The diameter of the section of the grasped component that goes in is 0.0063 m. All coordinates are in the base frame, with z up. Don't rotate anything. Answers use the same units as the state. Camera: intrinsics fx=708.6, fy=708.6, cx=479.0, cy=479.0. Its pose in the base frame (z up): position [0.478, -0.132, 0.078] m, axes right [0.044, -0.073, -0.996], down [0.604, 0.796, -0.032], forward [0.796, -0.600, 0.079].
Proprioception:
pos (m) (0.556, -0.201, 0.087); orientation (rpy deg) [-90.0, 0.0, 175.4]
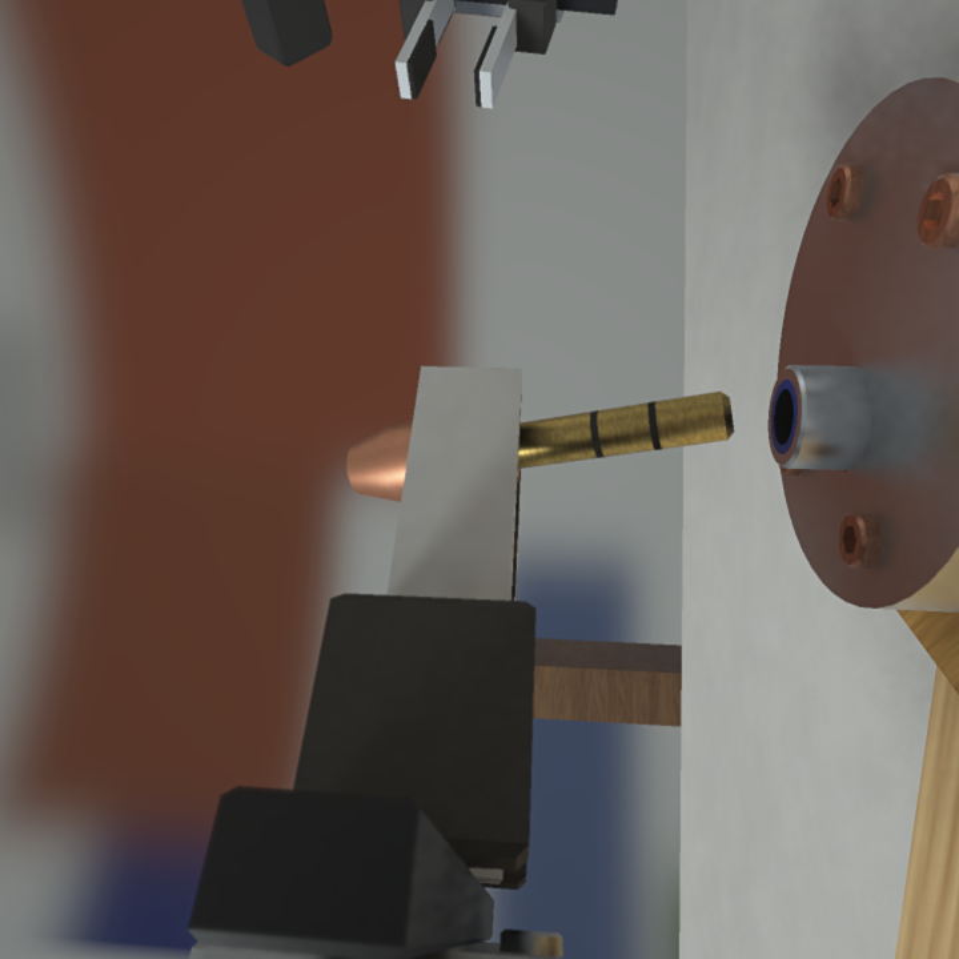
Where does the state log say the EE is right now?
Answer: (0.556, -0.201, 0.087)
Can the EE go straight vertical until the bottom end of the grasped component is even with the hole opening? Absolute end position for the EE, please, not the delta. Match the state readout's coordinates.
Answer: (0.556, -0.201, 0.081)
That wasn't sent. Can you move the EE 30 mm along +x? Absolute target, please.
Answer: (0.586, -0.201, 0.087)
